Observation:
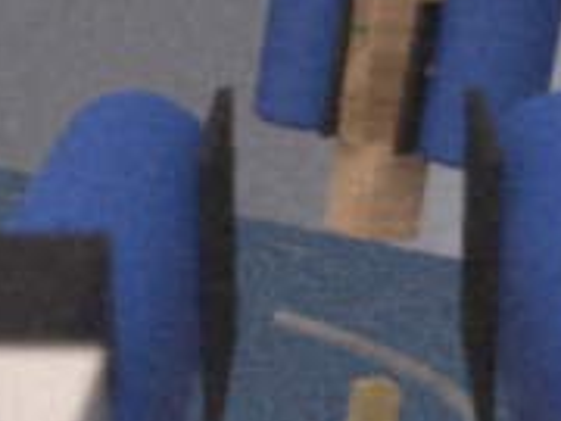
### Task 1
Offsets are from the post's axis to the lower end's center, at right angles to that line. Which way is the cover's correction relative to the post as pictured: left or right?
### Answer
Right
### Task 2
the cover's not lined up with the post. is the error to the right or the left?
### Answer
to the left
